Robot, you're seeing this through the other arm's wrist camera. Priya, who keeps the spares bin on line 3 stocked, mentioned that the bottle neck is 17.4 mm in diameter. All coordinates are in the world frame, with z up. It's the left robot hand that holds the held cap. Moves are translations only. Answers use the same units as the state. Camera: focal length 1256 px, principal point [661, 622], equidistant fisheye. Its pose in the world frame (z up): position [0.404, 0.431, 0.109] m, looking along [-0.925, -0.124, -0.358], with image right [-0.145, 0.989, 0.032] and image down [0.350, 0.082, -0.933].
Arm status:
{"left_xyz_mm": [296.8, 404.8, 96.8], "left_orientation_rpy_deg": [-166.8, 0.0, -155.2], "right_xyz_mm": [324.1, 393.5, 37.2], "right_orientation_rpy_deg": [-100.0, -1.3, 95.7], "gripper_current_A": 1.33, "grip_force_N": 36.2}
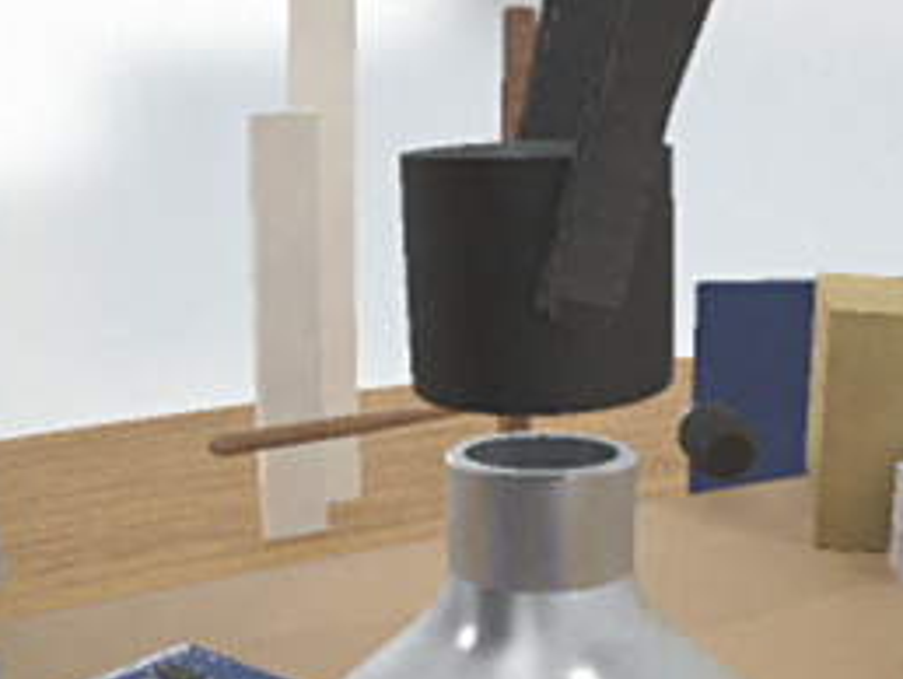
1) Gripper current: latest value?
1.33 A
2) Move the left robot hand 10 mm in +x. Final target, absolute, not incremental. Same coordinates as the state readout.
[306.8, 404.8, 96.8]
